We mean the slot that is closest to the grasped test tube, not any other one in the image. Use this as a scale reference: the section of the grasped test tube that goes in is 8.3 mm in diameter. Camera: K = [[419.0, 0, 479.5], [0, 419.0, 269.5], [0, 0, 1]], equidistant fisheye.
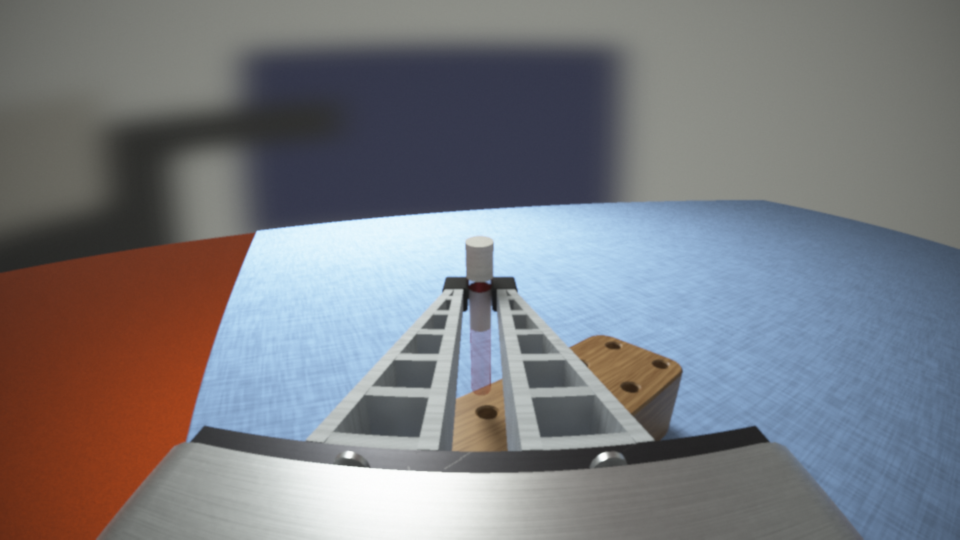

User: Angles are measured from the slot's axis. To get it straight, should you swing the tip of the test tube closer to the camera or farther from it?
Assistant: closer
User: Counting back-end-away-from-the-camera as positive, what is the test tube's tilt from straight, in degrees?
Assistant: -11 degrees
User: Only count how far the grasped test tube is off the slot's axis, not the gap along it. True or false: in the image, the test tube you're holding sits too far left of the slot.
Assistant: True
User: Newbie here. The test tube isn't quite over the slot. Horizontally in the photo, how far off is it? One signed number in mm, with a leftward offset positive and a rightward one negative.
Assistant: +2.8 mm
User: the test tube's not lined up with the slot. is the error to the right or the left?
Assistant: to the left
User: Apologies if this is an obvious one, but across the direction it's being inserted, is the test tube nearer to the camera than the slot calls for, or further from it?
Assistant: further
